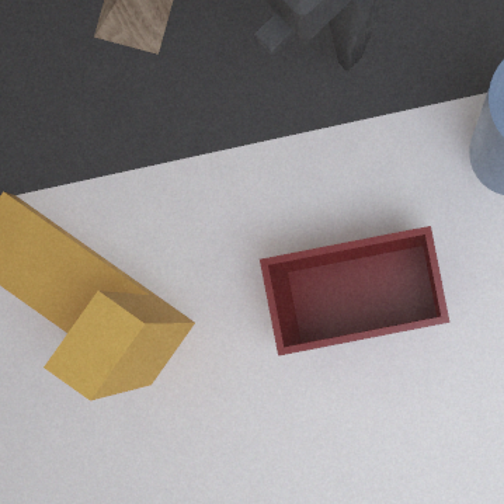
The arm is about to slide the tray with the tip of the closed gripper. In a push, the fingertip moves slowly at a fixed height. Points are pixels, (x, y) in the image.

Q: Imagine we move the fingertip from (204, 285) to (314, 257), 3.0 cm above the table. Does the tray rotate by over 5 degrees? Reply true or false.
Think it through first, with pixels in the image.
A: In the image, it goes mostly right.
The center of mass is at (359, 293).
The push's line passes above the center of mass.
Pushing right, above the center of mass, turns it clockwise.
Answer: true
